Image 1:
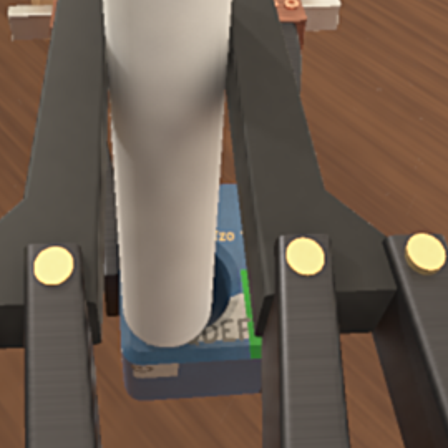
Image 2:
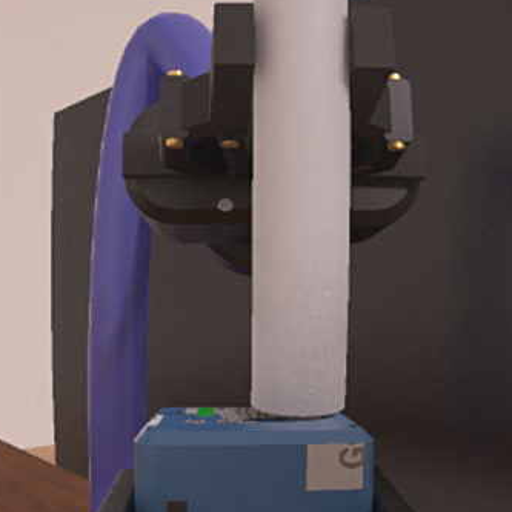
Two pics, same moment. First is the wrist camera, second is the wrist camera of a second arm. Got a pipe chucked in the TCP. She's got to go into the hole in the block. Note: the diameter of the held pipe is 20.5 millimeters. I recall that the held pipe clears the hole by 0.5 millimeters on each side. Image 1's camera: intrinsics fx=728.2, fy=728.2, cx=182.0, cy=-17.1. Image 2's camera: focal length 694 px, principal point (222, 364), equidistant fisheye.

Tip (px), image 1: (167, 303)
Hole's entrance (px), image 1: (188, 282)
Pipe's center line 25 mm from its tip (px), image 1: (167, 239)
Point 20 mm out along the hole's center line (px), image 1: (191, 243)
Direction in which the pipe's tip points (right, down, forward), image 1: [-0.01, 0.81, 0.59]
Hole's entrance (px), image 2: (275, 414)
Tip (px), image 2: (297, 404)
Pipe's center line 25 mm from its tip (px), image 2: (300, 291)
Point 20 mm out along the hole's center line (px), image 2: (275, 320)
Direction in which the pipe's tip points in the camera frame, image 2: [0.00, 0.98, 0.18]
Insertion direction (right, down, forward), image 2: [0.00, 1.00, 0.04]
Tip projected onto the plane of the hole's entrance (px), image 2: (297, 411)
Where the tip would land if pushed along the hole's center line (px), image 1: (166, 306)
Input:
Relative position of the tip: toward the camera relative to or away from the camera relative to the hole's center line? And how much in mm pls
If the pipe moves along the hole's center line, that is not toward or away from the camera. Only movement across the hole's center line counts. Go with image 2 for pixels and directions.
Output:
Away, 5.9 mm
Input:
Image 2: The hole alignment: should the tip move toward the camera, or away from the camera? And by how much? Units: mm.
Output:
Toward, 5.9 mm
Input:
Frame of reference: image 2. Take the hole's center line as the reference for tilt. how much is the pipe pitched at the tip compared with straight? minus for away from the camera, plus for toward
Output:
-8°
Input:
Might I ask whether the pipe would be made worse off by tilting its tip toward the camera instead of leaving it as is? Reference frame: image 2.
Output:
No
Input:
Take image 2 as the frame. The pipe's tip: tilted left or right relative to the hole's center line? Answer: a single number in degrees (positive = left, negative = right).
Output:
+1
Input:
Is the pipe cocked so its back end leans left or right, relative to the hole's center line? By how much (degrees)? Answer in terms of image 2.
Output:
Right, 1°
